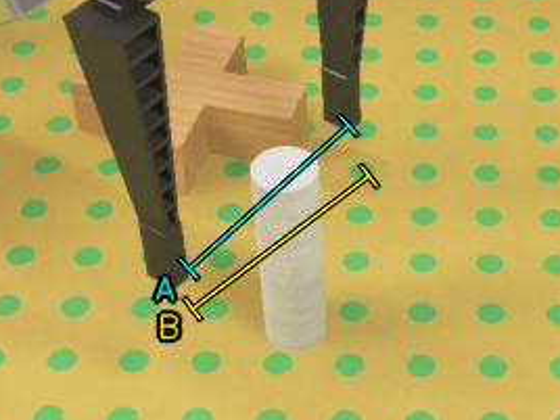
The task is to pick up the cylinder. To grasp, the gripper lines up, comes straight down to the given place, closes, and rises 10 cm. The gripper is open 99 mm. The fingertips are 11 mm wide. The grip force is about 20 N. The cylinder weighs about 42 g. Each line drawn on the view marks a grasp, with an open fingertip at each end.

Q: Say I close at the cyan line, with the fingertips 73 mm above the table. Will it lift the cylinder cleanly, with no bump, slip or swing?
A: Yes.
